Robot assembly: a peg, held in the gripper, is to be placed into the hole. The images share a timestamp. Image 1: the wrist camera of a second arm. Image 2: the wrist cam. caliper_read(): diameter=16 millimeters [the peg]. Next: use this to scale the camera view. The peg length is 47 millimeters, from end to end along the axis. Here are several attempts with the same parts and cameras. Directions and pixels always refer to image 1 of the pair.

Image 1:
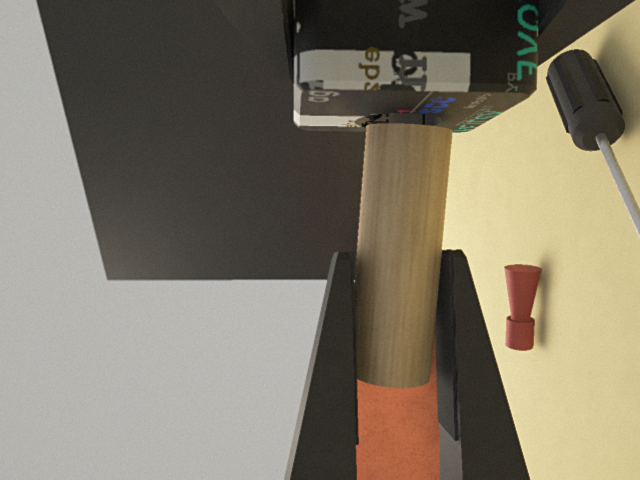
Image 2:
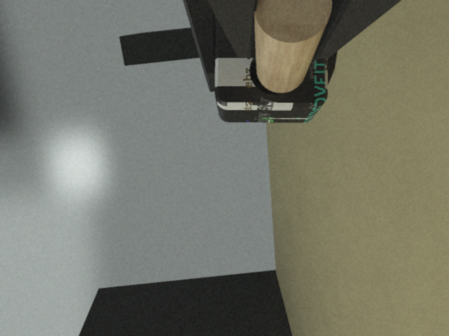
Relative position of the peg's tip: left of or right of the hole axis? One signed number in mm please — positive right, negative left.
2.1
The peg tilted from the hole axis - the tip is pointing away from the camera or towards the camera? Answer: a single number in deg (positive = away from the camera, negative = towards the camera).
-4
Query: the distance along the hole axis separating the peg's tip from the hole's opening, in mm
1.3

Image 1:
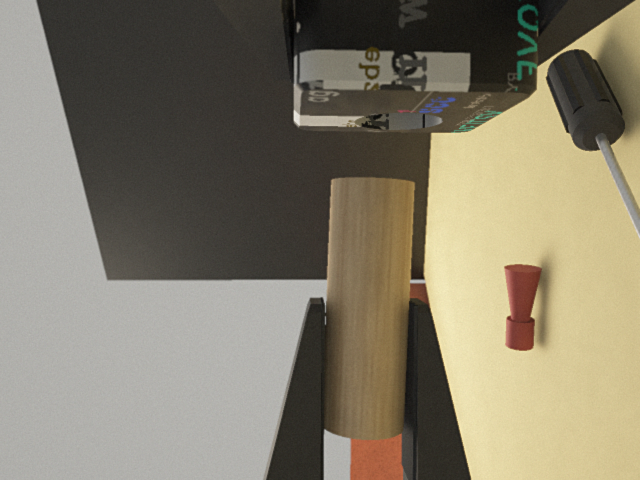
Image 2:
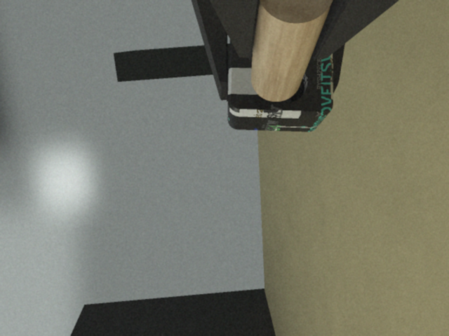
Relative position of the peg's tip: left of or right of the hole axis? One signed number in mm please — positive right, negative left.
-4.7
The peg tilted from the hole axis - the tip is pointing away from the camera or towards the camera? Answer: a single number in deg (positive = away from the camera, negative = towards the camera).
1
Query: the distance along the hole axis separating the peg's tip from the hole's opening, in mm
11.0

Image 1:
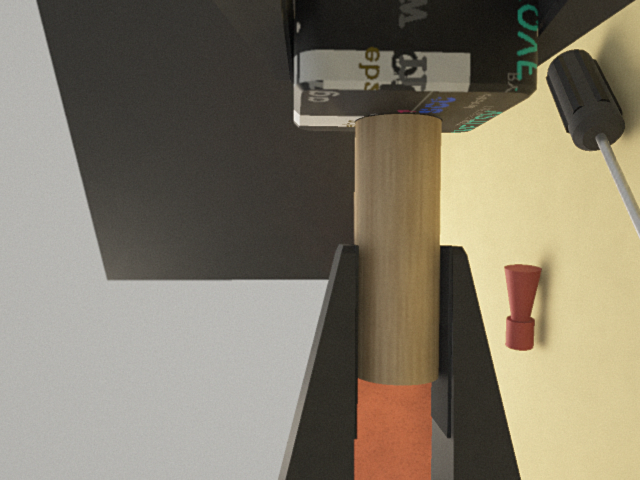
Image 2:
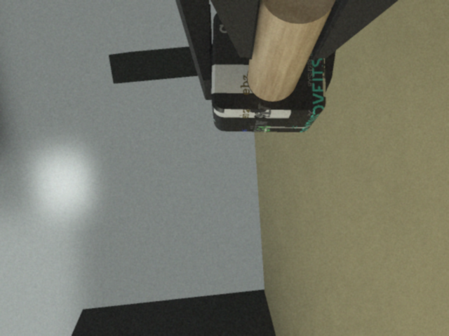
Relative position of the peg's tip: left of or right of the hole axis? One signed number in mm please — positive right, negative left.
0.0
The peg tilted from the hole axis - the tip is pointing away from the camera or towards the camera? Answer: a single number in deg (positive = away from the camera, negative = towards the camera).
0
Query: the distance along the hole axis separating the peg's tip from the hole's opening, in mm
0.2

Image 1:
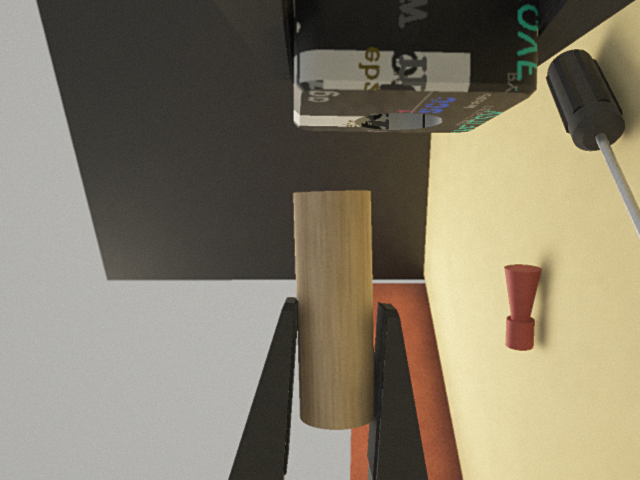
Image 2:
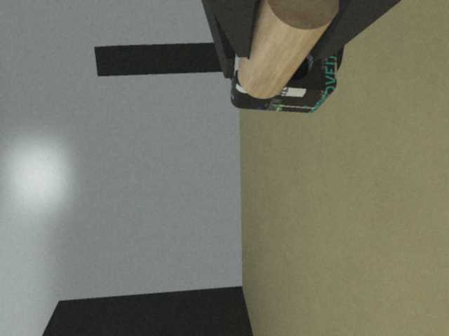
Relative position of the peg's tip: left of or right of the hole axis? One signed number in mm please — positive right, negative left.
-12.8
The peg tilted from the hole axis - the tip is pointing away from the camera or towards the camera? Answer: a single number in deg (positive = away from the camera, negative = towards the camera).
-3
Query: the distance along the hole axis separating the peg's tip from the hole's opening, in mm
12.4

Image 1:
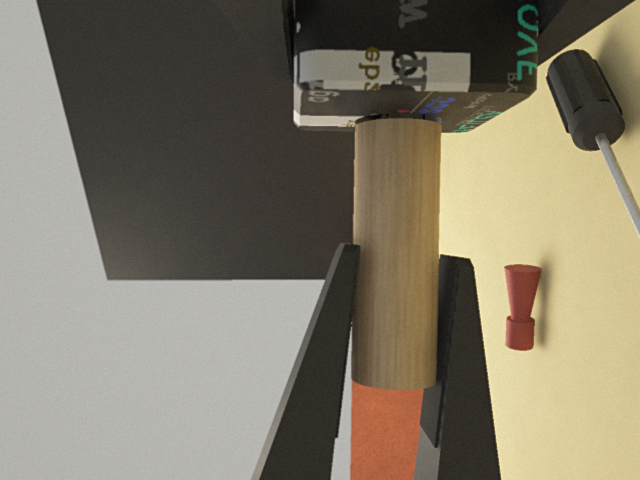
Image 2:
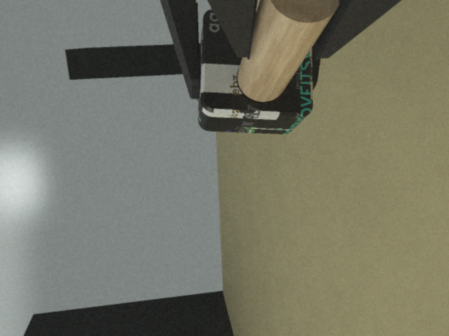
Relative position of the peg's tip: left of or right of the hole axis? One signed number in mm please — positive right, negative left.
0.0
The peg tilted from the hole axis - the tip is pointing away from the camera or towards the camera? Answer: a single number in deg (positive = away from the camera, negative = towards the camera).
0
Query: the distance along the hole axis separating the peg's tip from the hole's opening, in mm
1.0

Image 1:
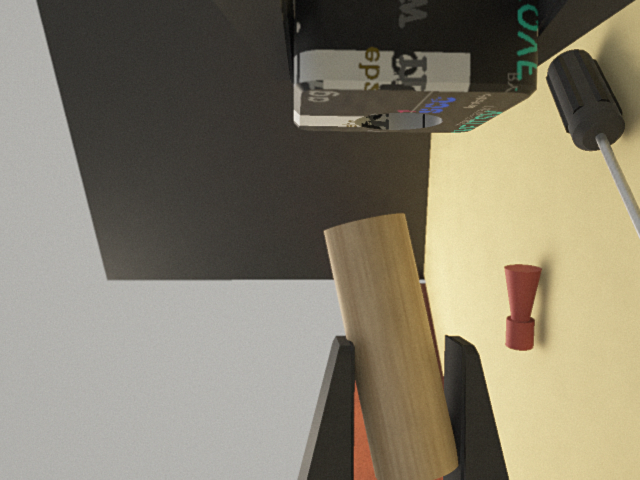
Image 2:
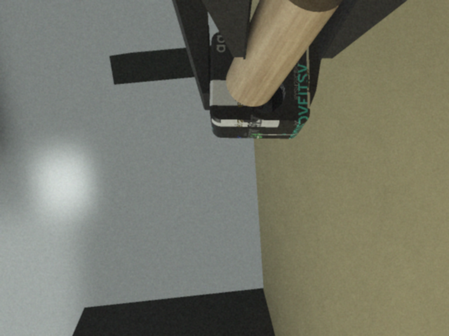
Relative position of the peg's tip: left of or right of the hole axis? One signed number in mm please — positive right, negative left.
-6.2
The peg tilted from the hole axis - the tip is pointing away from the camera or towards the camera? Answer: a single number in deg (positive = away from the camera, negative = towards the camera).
4
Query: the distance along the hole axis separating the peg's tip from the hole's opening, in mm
18.9
